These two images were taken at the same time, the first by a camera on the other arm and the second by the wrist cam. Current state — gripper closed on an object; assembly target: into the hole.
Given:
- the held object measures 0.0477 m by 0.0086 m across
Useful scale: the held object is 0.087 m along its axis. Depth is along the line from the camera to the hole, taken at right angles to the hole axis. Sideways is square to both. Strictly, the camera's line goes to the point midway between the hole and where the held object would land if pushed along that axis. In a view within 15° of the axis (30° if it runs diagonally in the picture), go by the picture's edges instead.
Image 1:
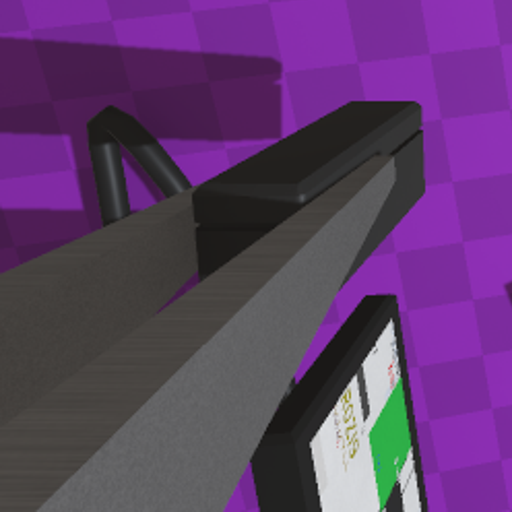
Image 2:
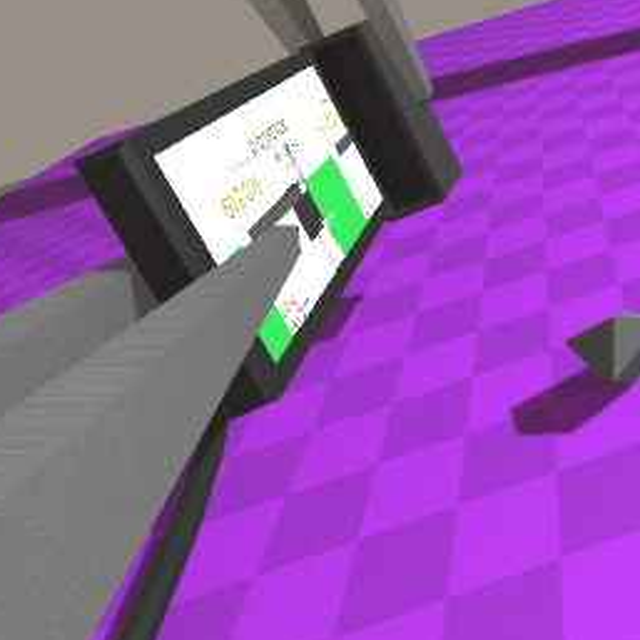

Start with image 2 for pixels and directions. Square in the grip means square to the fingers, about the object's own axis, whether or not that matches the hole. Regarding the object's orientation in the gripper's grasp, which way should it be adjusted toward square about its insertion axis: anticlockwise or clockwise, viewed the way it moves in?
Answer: Clockwise

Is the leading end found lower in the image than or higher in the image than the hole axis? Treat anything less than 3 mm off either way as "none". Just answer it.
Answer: higher

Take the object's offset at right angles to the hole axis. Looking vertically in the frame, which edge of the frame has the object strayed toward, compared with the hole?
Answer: The top edge

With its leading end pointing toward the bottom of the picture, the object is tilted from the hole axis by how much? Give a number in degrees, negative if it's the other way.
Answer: 2

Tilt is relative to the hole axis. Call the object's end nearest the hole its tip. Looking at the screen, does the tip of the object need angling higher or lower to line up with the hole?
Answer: Higher

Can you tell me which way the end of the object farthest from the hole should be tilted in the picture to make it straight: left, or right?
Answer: Left

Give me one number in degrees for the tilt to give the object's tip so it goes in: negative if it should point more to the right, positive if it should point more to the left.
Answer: -5°

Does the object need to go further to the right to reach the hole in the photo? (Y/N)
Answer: Y
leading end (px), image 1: [333, 353]
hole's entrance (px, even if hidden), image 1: [336, 243]
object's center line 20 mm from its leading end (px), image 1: [347, 435]
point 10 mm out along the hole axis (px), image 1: [338, 285]
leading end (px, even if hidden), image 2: [338, 134]
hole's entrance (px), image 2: [373, 126]
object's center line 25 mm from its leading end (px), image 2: [307, 164]
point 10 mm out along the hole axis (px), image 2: [361, 136]
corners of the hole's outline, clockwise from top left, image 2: [308, 54], [352, 35], [435, 195], [392, 213]
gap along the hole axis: 23 mm
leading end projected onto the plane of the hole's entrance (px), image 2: [367, 111]
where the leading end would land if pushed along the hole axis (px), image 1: [328, 254]
